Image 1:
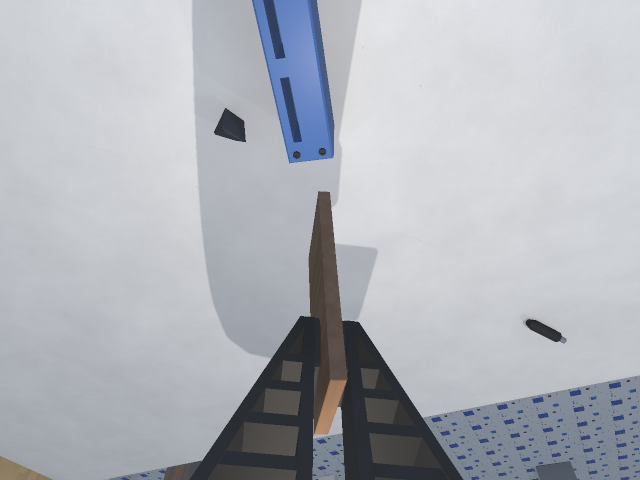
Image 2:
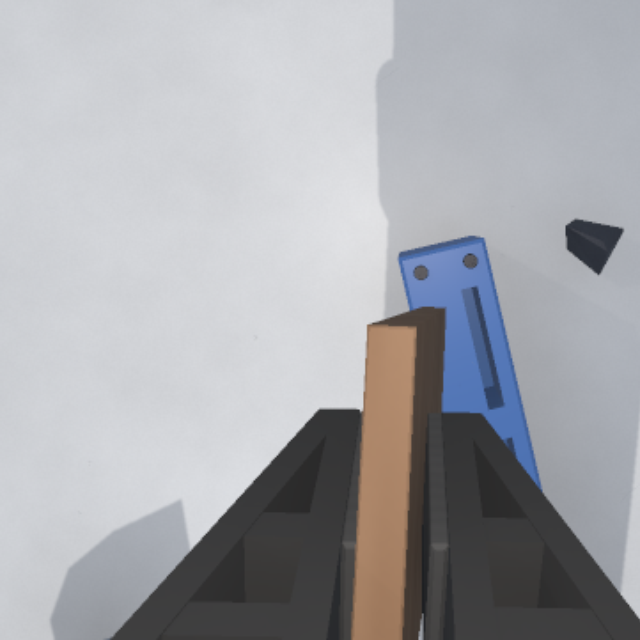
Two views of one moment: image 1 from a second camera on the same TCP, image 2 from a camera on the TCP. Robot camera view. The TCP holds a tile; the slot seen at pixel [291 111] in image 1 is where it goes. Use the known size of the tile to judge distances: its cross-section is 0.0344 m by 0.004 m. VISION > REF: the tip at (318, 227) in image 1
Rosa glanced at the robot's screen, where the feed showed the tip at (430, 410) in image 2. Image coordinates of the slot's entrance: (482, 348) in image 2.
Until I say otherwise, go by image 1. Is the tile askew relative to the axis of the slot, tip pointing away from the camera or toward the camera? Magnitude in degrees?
Toward, 5 degrees
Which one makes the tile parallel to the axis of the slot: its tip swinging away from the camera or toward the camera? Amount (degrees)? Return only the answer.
Away, 5 degrees
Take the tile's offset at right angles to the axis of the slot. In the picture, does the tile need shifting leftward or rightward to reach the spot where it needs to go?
It needs shifting leftward.
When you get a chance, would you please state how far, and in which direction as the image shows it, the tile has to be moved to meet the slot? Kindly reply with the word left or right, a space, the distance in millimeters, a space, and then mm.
left 18 mm
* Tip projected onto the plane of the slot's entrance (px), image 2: (421, 333)
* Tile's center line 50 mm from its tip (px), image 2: (401, 489)
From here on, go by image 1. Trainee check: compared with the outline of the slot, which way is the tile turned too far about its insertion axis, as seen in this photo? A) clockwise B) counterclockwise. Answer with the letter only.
A
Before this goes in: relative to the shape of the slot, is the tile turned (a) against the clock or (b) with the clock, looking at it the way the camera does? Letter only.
b
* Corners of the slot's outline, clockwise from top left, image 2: (461, 289), (477, 285), (504, 406), (488, 410)
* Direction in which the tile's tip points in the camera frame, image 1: [-0.04, -0.72, 0.69]
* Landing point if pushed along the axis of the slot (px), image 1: (324, 122)
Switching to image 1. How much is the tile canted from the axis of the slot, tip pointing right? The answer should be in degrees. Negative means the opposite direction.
-5
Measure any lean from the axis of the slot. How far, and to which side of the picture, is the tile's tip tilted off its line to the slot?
5° to the left
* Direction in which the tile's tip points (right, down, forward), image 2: [0.04, 0.10, 0.99]
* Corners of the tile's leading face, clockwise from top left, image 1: (318, 190), (329, 191), (318, 258), (308, 258)
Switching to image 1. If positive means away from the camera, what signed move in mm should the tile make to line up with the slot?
-3 mm
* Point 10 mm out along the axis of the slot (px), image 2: (486, 354)
